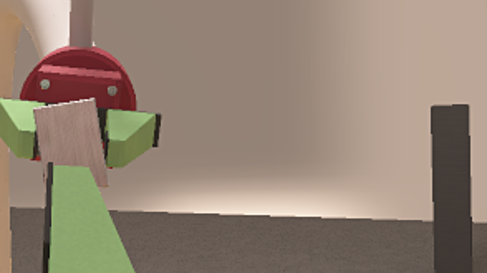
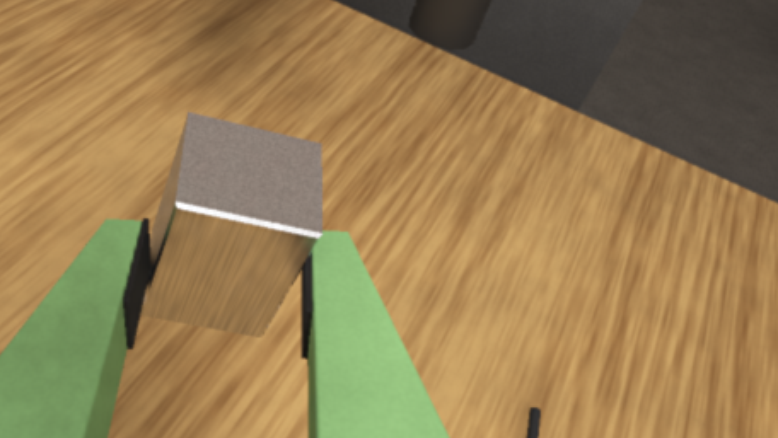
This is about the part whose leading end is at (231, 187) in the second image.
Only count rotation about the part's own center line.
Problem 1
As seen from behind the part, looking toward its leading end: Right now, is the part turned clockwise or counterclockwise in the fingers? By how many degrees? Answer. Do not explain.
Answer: Clockwise, 15 degrees

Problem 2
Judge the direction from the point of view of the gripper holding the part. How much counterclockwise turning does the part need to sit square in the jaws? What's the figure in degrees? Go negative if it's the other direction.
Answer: +15

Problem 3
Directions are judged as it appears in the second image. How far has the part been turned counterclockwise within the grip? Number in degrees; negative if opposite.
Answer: -15

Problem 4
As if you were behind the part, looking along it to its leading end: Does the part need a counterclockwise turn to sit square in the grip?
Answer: Yes

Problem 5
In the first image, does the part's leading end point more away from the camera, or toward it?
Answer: Toward
